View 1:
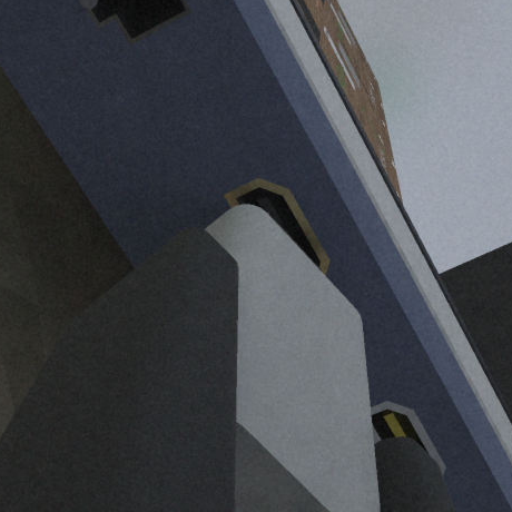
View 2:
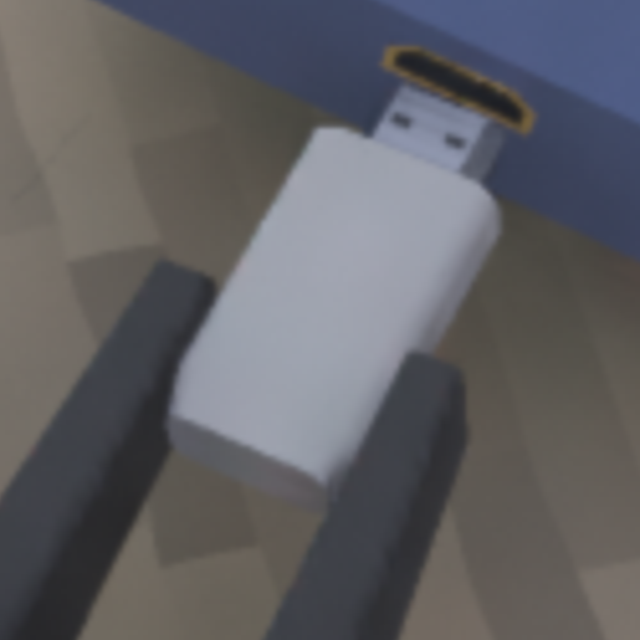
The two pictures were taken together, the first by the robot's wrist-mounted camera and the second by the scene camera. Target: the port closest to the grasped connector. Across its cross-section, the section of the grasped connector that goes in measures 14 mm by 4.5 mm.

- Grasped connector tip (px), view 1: [281, 251]
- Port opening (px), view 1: [283, 237]
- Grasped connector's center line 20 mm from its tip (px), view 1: [273, 335]
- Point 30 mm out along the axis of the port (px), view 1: [279, 380]
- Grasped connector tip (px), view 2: [447, 111]
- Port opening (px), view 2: [460, 84]
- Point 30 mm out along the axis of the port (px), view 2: [345, 315]
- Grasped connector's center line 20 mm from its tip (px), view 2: [362, 260]
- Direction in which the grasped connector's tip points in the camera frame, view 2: [0.51, -0.71, 0.49]
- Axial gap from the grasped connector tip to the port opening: 3.5 mm
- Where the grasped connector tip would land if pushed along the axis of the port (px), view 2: [460, 85]
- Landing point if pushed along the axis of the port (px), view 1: [281, 238]
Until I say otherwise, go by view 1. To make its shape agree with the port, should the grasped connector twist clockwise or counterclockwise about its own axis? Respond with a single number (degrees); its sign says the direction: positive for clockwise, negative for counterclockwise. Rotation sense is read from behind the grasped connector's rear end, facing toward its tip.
13.1
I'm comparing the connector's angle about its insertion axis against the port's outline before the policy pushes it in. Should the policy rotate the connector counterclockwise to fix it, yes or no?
No.
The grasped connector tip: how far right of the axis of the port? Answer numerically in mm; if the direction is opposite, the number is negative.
-0.2
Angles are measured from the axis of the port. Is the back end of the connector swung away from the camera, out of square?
No
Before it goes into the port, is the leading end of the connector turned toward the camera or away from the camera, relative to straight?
away
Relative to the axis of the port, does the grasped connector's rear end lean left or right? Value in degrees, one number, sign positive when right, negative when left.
-1.3
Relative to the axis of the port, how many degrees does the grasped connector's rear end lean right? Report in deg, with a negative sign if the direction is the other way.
-1.3
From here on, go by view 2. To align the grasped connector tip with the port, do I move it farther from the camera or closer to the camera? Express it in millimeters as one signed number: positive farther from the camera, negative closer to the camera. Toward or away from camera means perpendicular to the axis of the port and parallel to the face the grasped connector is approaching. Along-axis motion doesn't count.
-0.3
